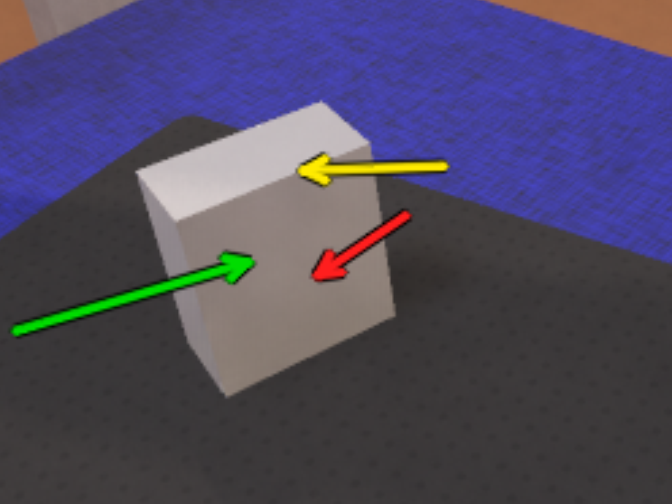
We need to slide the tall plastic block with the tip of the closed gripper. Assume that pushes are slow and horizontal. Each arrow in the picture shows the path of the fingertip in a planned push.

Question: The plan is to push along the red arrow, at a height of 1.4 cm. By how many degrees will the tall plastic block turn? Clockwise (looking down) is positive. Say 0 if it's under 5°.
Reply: 0
